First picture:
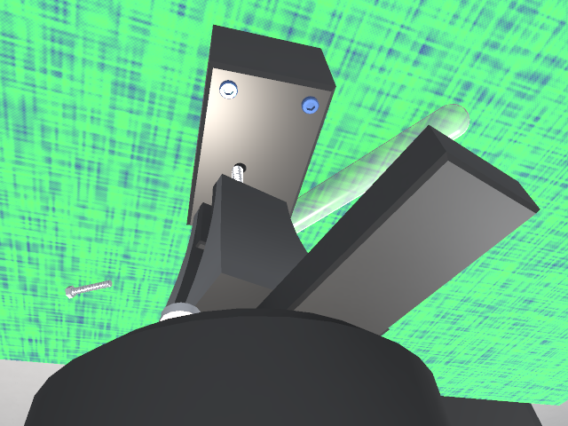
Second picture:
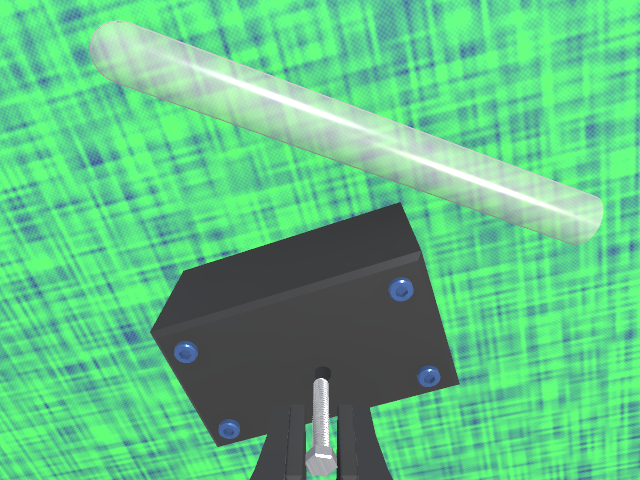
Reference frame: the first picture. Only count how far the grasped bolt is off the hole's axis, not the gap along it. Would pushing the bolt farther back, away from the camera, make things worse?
No

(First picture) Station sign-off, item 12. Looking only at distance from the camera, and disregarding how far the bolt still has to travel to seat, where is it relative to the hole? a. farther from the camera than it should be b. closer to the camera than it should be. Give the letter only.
b

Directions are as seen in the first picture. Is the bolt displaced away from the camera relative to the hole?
No

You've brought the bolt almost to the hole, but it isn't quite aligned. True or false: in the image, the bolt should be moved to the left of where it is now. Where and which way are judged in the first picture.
False
